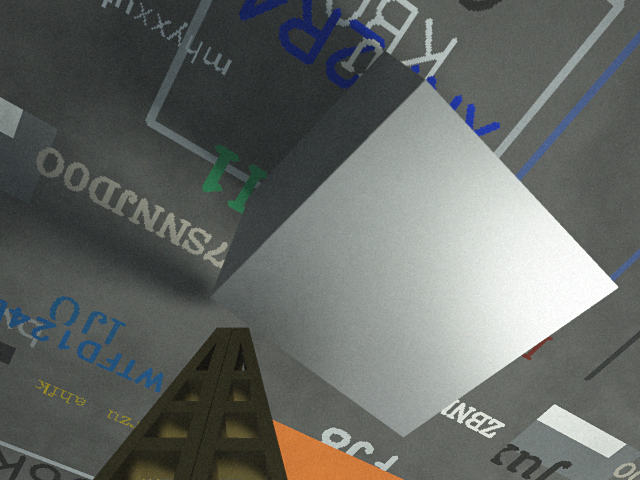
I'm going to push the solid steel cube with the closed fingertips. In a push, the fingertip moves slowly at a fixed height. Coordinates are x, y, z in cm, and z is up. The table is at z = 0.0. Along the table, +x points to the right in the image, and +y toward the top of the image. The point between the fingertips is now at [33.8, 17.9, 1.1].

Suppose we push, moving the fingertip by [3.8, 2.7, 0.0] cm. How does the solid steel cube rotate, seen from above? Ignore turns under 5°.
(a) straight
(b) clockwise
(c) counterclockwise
c

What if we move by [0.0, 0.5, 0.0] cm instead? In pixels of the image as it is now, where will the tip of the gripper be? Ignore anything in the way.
[232, 322]

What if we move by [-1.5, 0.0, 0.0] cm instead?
[179, 337]

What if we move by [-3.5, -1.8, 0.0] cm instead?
[122, 386]

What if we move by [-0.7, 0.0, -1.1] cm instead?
[218, 315]
